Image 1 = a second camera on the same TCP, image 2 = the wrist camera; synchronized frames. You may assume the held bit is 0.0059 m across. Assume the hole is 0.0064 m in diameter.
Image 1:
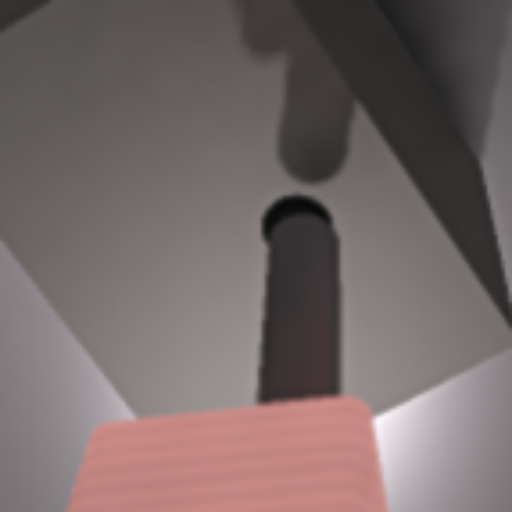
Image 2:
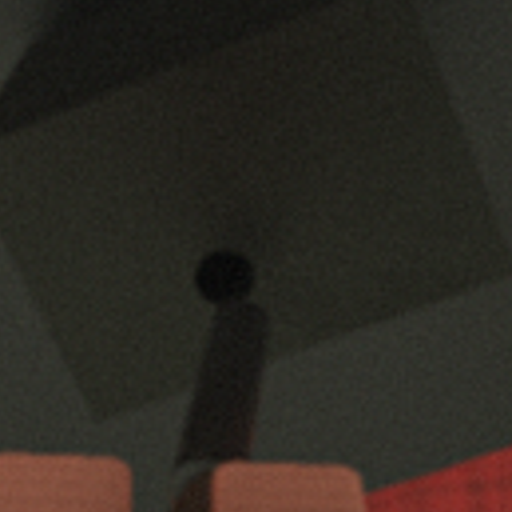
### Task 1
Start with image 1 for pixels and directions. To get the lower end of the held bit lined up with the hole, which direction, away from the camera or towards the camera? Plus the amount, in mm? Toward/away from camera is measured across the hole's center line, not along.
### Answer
Away, 2 mm
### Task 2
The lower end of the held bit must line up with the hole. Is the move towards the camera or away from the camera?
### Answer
Away
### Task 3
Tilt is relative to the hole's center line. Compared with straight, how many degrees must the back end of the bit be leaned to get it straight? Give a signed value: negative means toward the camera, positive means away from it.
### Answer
-6°
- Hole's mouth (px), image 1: [297, 227]
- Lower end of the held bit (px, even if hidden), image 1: [304, 242]
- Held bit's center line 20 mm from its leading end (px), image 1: [299, 399]
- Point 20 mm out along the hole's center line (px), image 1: [286, 348]
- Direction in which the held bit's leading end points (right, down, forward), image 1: [0.03, -0.38, 0.92]
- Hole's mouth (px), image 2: [224, 278]
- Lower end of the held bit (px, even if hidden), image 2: [242, 322]
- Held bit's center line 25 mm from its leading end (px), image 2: [207, 482]
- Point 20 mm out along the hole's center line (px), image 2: [220, 386]
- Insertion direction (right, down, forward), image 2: [0.05, -0.28, 0.96]
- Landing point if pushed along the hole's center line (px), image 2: [242, 289]
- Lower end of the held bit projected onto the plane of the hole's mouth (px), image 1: [307, 206]
